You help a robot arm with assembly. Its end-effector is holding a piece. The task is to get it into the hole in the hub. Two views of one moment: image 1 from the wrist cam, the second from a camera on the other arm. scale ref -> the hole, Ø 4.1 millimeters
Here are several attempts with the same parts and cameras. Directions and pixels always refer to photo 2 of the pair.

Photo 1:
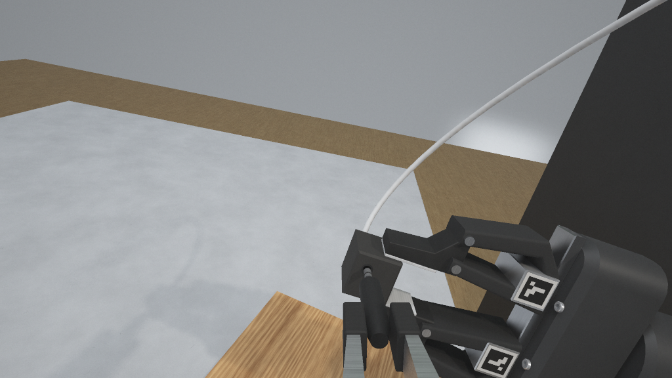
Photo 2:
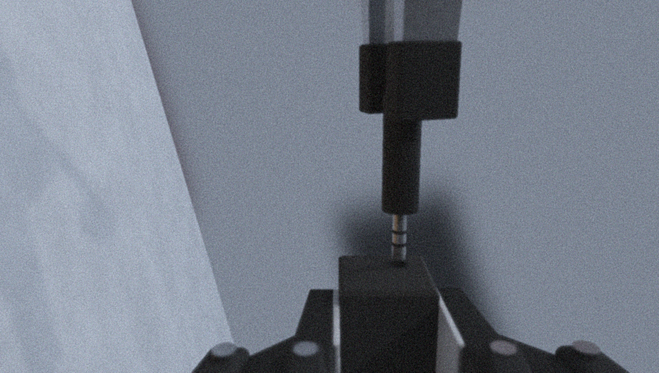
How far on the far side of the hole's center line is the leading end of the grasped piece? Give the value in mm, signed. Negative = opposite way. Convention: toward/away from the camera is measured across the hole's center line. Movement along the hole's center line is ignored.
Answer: 0.0

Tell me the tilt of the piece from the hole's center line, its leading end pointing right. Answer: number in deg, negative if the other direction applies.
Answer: 0.0

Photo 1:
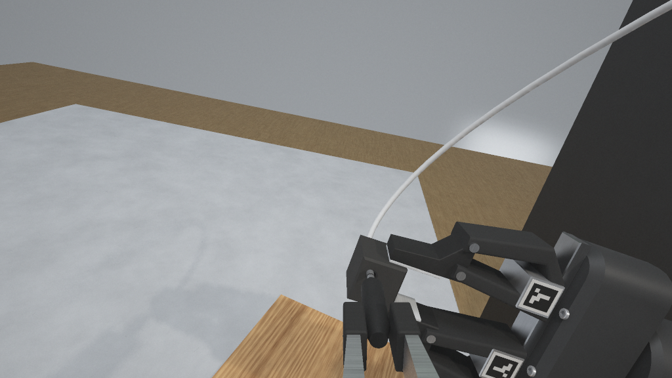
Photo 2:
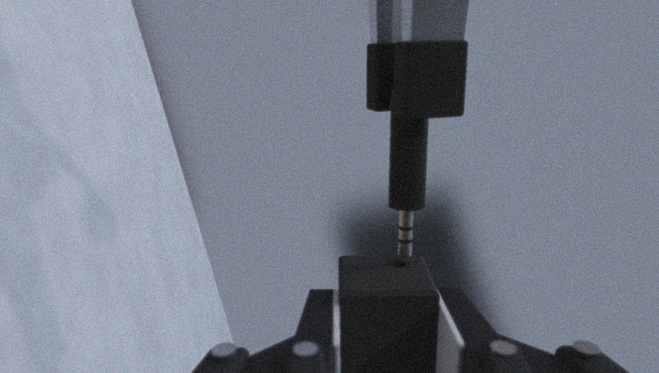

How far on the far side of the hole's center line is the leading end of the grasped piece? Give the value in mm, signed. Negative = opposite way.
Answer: 2.1

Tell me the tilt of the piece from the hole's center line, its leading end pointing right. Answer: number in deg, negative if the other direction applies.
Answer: -0.2

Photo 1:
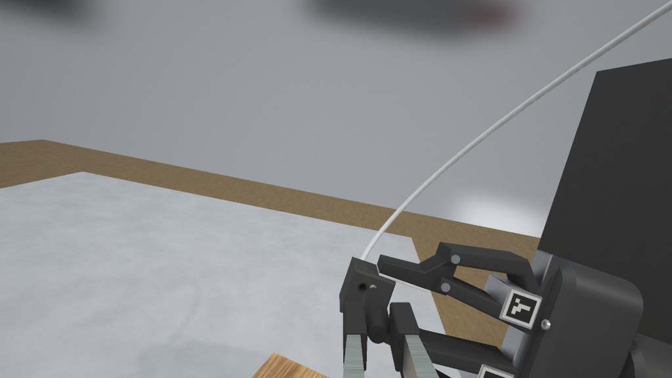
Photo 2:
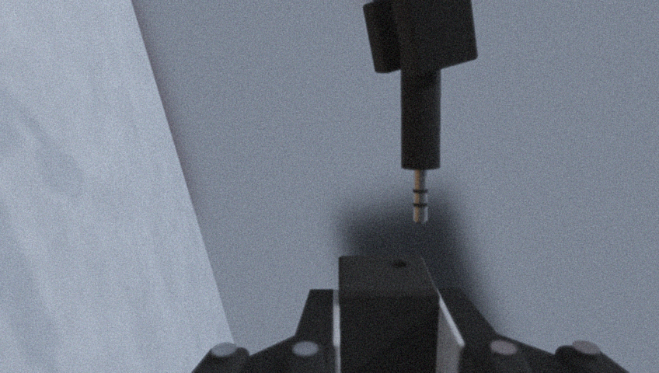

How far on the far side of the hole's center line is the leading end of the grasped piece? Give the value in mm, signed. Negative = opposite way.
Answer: -1.5

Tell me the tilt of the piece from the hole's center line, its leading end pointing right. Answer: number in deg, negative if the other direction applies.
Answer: 1.9

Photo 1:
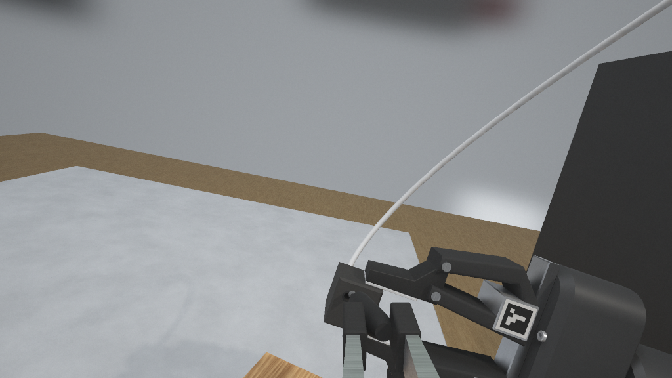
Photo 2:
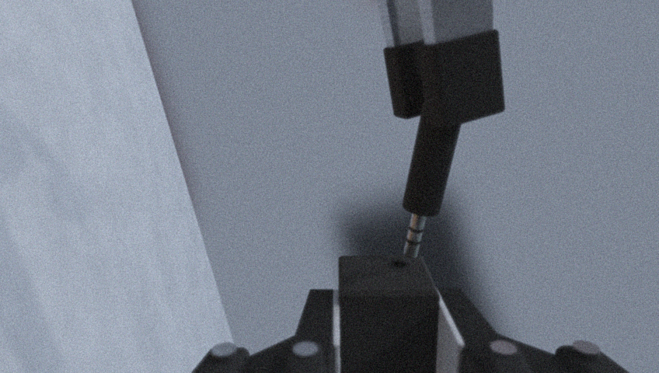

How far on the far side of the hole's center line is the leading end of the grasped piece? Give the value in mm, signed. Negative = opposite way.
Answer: -0.4

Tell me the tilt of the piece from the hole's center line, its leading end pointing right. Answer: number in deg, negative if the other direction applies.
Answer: -9.3

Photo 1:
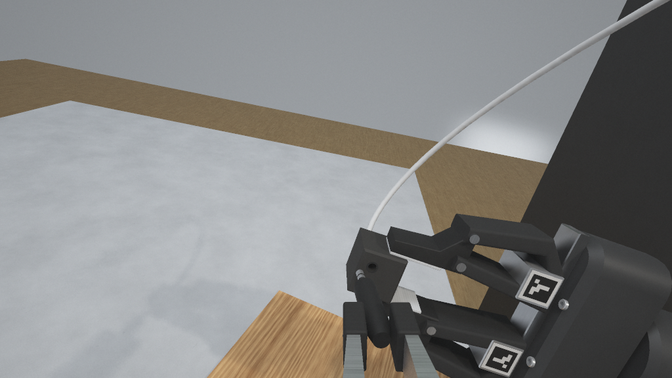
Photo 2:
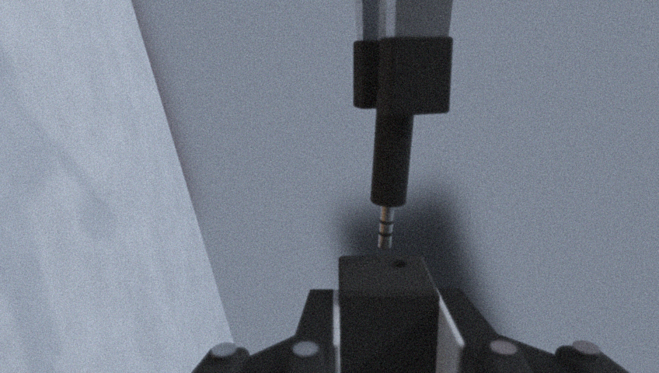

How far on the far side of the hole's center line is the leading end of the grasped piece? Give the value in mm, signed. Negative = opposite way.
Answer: 4.9

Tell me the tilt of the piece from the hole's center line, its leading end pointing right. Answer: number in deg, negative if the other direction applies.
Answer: -3.2

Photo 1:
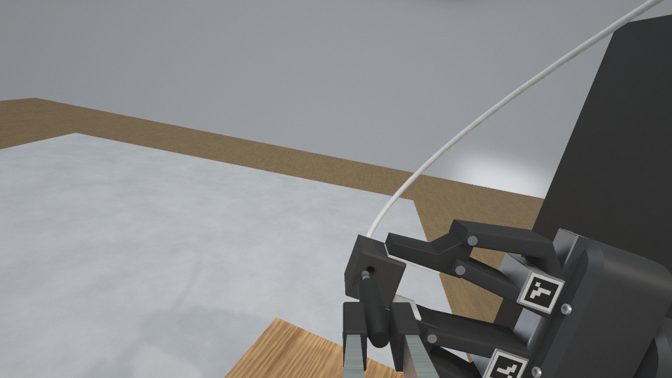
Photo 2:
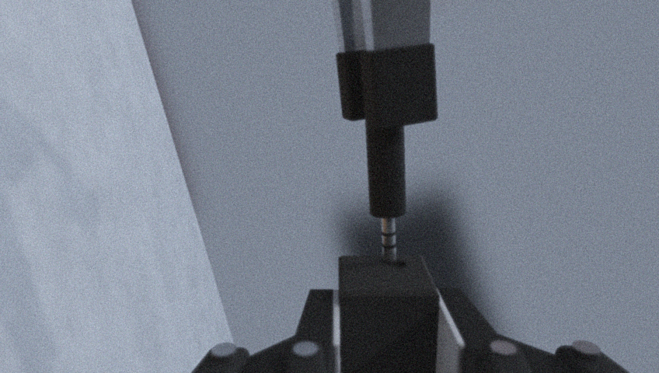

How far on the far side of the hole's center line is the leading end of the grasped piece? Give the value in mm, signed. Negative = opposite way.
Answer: 1.7

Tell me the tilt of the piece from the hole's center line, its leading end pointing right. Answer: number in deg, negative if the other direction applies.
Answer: 2.9
